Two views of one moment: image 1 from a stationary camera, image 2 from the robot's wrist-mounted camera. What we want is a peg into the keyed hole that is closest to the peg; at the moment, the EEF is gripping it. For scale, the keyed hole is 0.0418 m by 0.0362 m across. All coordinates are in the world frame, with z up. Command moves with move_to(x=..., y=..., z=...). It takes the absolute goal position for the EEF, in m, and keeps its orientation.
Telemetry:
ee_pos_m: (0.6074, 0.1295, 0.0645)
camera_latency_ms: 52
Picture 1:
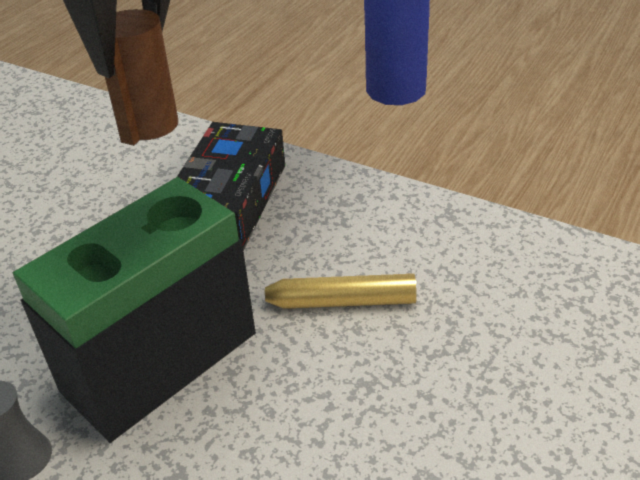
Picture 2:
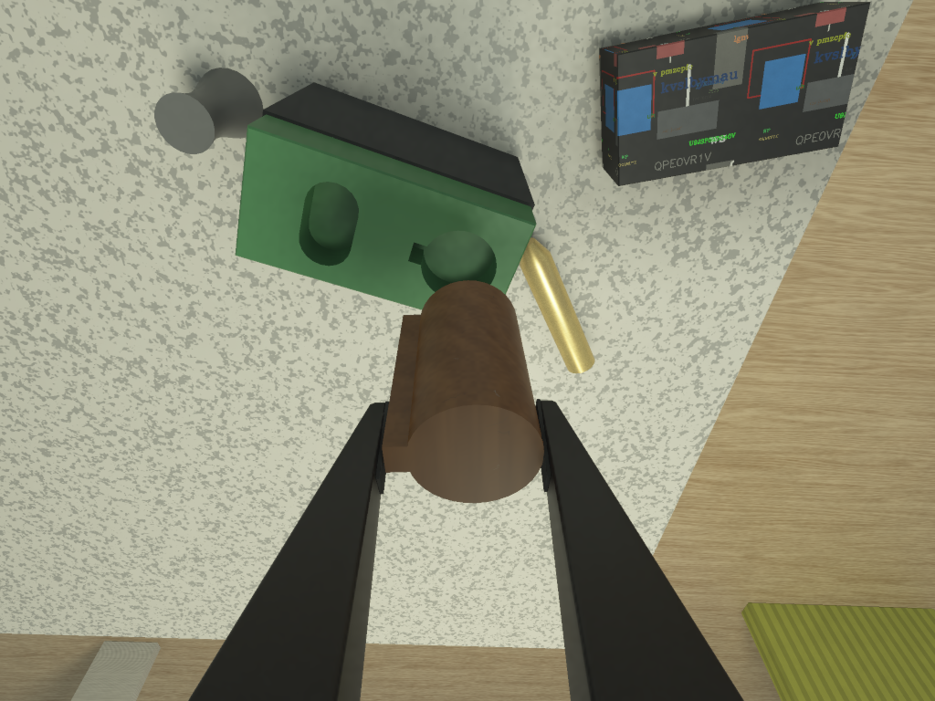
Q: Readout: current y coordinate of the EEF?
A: 0.1295

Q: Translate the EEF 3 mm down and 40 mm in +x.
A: move_to(x=0.6474, y=0.1295, z=0.0615)

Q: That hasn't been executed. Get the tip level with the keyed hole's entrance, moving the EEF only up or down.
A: move_to(x=0.6074, y=0.1295, z=-0.0004)
